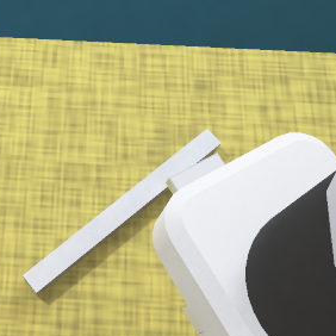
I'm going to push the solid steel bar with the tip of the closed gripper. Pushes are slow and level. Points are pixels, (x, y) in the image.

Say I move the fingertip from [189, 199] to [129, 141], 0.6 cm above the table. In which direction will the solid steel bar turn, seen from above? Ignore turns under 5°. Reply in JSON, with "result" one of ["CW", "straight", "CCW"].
{"result": "CCW"}
